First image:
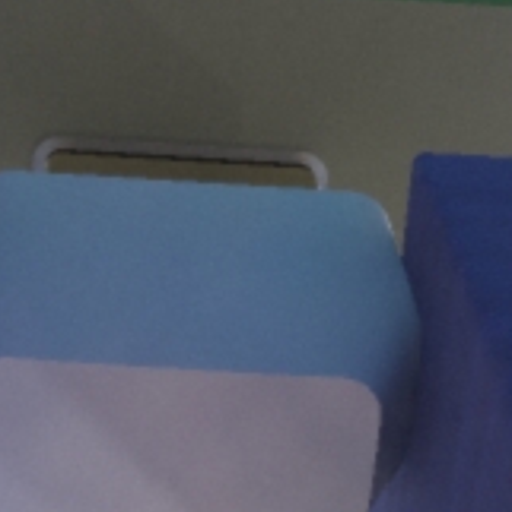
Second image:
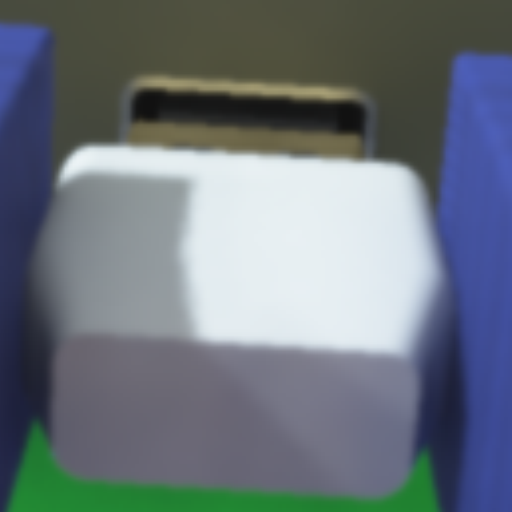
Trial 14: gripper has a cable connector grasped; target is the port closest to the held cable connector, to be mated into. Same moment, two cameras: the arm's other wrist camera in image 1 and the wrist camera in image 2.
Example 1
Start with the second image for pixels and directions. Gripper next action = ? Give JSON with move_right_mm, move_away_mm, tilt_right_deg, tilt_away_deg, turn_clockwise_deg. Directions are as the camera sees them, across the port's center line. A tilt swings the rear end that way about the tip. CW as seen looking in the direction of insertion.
{"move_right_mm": 0.1, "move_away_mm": -1.0, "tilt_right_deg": 0, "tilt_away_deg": 0, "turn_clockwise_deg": 0}
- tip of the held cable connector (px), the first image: (179, 202)
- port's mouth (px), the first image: (178, 201)
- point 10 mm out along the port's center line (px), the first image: (175, 268)
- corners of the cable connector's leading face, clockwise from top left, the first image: (47, 151), (317, 167), (309, 251), (44, 235)
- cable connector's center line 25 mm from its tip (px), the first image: (170, 416)
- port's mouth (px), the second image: (247, 132)
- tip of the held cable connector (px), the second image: (244, 163)
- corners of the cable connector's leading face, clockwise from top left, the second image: (130, 119), (364, 134), (357, 207), (127, 192)
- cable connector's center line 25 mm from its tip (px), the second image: (235, 379)
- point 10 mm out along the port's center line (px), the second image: (244, 196)
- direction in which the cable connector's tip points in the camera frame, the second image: [0.02, -0.26, 0.97]
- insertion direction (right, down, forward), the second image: [0.02, -0.26, 0.97]
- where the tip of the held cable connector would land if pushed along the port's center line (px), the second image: (245, 146)
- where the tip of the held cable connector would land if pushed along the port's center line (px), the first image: (180, 185)

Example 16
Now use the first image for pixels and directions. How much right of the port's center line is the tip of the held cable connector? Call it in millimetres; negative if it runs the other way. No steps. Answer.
0.1
